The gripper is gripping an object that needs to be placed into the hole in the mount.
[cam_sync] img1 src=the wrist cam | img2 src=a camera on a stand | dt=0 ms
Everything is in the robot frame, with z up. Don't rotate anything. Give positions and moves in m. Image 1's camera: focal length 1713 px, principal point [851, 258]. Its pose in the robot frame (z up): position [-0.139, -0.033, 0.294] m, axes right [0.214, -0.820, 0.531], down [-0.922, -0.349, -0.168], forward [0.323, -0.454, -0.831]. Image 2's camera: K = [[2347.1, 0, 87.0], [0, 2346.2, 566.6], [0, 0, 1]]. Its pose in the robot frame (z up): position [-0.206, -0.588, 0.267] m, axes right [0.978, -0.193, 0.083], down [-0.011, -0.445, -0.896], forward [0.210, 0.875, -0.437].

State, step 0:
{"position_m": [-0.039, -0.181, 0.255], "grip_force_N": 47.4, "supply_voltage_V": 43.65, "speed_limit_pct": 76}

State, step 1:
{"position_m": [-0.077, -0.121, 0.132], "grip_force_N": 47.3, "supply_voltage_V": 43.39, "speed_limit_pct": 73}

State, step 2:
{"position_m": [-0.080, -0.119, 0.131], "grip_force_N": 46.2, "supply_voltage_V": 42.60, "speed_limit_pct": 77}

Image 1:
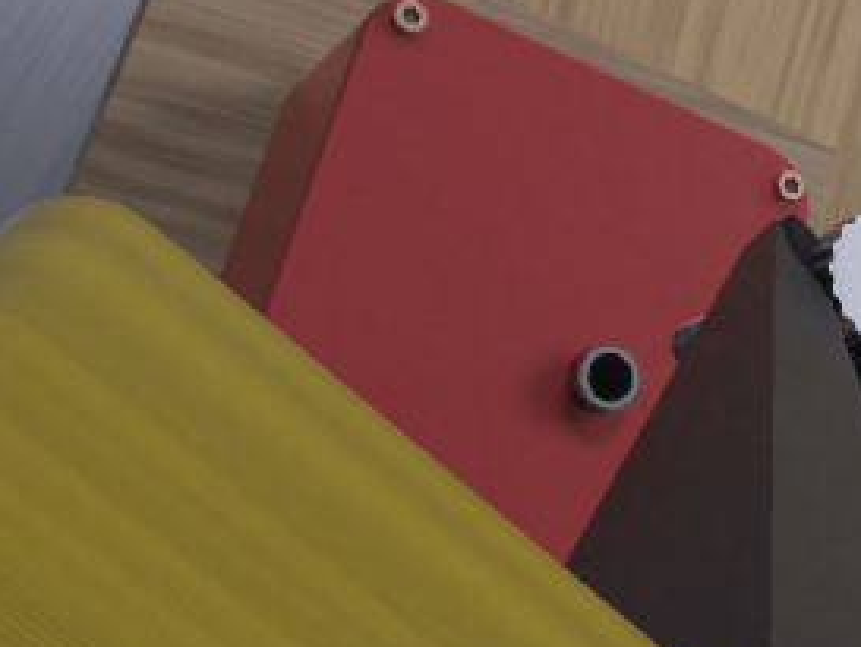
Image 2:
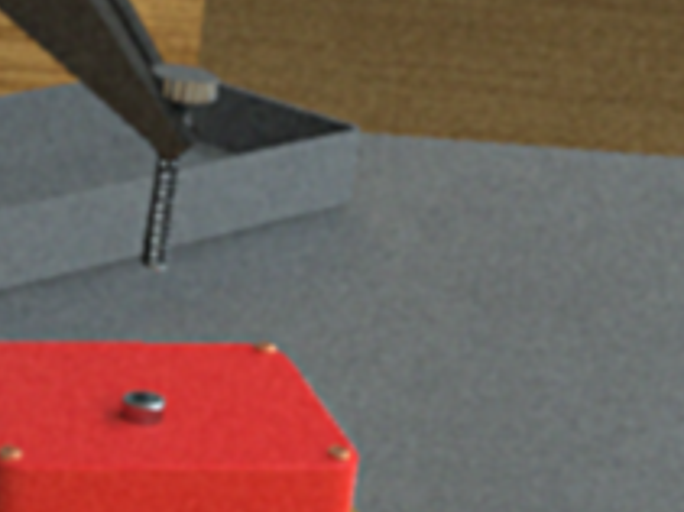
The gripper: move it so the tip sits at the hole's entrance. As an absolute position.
[-0.080, -0.122, 0.101]
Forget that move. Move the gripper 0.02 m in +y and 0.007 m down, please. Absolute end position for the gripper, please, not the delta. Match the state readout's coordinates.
[-0.080, -0.099, 0.124]
